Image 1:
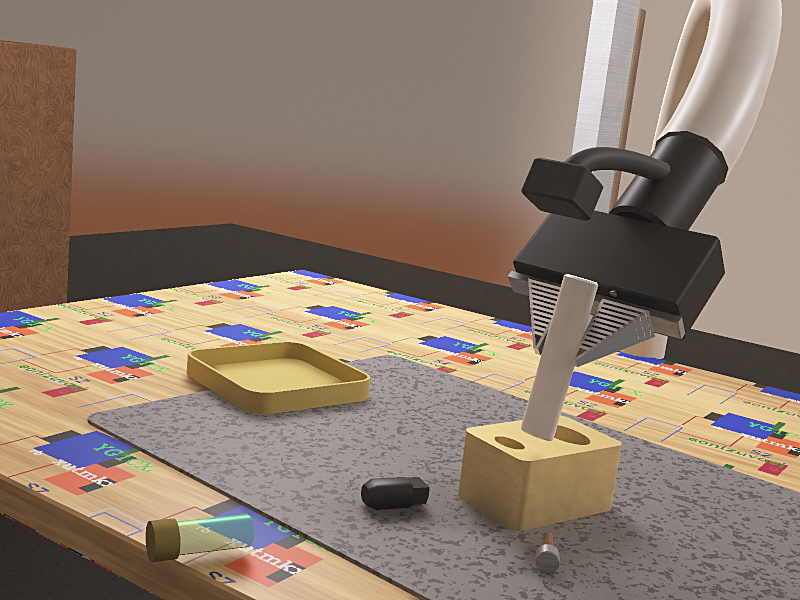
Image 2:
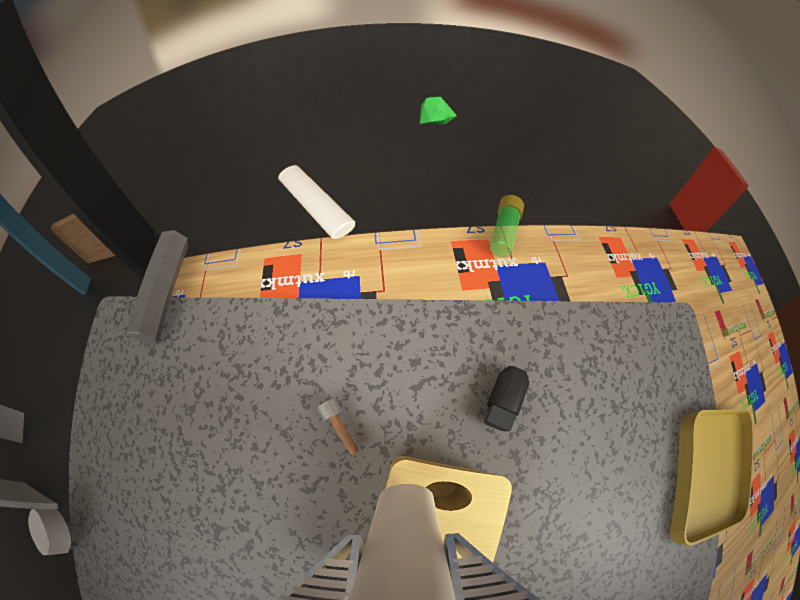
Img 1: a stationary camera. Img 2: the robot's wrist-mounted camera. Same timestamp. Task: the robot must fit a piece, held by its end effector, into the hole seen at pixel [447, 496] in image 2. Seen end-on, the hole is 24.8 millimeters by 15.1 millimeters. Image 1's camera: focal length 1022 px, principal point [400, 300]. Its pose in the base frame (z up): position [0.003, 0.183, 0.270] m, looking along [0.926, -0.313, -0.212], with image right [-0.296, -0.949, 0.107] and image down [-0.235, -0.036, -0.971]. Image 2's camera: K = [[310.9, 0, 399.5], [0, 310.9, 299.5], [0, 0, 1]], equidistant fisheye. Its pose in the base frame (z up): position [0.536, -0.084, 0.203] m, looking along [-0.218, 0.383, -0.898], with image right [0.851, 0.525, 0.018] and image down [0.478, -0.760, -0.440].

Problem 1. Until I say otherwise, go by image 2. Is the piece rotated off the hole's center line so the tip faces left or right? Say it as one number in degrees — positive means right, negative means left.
3
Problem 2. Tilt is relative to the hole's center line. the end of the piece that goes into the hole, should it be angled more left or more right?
left
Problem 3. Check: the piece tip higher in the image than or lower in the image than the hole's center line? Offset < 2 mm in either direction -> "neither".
Higher
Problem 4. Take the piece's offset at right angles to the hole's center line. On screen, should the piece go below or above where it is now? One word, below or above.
below
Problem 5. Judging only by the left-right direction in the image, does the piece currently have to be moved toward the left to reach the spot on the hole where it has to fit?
No
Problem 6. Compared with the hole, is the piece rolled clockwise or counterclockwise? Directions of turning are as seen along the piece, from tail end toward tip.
Counterclockwise
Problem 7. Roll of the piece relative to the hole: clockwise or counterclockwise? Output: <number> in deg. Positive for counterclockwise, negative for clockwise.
15
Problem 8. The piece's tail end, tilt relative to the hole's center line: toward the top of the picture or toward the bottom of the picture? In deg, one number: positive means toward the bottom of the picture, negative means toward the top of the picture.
10
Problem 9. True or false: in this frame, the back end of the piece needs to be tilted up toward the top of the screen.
True
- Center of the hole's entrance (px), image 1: [509, 442]
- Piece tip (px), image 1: [536, 435]
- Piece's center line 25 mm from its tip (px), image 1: [547, 397]
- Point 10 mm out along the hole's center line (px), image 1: [511, 428]
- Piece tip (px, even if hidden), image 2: [406, 497]
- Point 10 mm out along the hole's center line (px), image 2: [451, 499]
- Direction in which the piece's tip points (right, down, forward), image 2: [0.03, 0.27, 0.96]
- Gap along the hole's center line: 12.2 mm
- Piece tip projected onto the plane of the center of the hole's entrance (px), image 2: [405, 492]
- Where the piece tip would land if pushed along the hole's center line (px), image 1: [533, 453]
